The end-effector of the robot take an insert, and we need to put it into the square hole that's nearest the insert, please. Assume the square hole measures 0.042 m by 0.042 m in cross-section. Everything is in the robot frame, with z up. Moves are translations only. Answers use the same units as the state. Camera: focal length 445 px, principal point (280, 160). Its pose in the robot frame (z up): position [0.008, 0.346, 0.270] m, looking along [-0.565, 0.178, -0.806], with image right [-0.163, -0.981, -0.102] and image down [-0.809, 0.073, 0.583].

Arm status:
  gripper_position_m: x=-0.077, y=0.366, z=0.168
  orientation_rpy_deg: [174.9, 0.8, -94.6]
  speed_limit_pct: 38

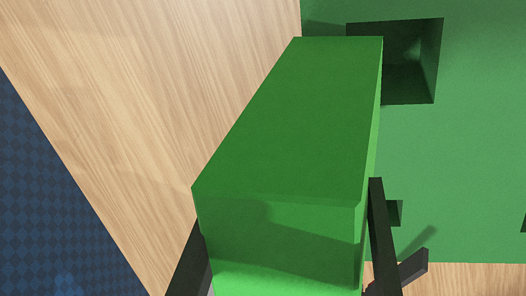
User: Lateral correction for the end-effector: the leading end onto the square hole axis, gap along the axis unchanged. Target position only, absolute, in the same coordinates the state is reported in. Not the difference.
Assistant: x=-0.075, y=0.341, z=0.168
